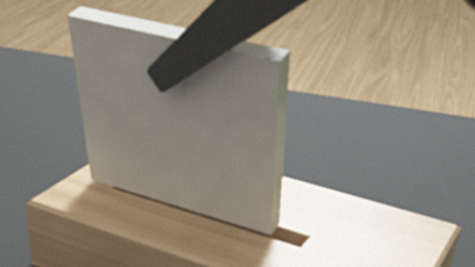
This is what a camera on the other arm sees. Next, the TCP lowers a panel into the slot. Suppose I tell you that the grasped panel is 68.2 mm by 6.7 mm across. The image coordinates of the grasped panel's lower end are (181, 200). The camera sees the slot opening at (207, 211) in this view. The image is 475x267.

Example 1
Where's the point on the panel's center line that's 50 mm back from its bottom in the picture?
(174, 63)
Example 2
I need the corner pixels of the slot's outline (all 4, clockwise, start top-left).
(114, 188), (126, 179), (309, 236), (300, 246)
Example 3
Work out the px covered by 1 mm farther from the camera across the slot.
1.5
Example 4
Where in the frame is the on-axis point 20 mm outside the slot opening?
(211, 155)
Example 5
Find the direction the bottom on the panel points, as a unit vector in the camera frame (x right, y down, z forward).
[0.04, 0.73, 0.68]
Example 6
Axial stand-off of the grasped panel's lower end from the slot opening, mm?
1 mm
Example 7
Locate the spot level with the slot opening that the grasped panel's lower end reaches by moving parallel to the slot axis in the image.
(181, 203)
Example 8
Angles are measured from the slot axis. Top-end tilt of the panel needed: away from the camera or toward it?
The top end needs tilting 9° away from the camera.
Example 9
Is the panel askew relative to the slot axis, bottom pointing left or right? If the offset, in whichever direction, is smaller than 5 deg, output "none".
none
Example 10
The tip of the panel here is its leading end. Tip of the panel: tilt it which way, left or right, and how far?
4° to the left
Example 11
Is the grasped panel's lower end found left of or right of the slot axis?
Left
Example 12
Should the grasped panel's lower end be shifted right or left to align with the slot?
Right
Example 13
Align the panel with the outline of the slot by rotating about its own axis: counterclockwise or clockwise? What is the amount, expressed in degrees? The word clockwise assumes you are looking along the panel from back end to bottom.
Clockwise, 1 deg
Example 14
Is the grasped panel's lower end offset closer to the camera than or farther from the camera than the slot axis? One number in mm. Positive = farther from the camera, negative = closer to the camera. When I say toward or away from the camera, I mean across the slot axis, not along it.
5
